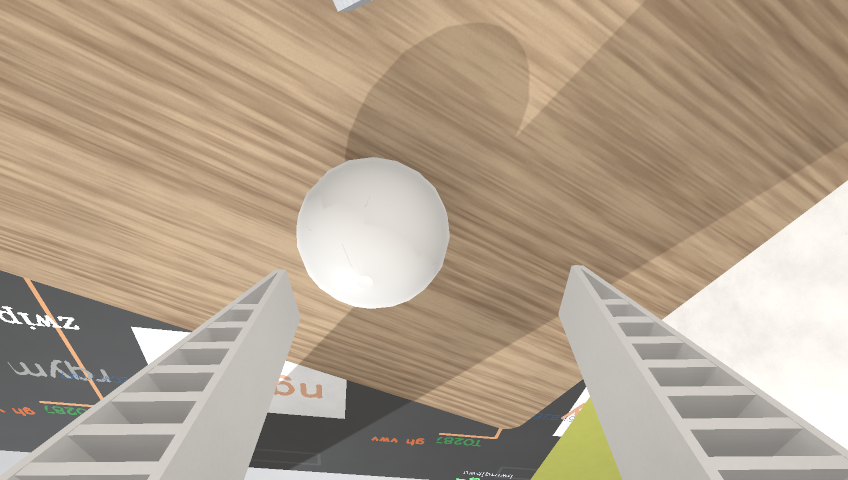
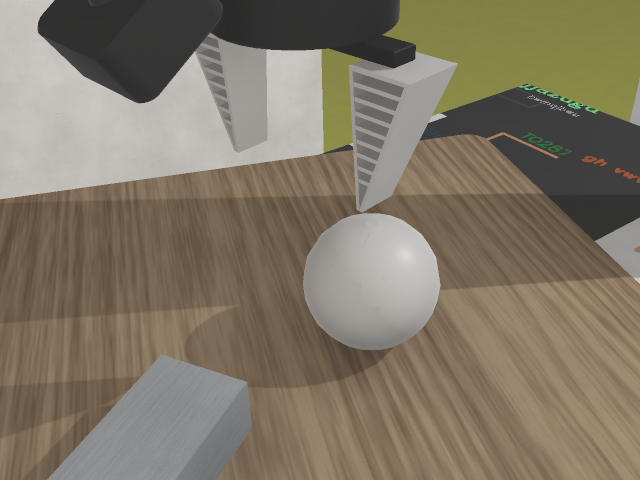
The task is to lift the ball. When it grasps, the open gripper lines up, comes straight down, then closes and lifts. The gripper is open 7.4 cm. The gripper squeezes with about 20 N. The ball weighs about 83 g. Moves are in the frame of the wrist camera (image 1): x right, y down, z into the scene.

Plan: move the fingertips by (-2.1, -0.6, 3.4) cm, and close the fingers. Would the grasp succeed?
No.

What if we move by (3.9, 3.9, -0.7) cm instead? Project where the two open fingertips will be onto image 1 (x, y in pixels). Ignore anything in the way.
(438, 452) and (733, 449)

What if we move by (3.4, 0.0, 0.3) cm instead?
(416, 293) and (680, 290)

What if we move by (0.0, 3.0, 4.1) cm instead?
(332, 354) and (522, 352)

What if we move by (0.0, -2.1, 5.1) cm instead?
(338, 226) and (515, 223)

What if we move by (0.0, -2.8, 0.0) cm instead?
(293, 191) and (564, 187)

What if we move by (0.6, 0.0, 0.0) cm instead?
(314, 294) and (585, 291)

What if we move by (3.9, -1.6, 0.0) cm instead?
(436, 235) and (708, 231)
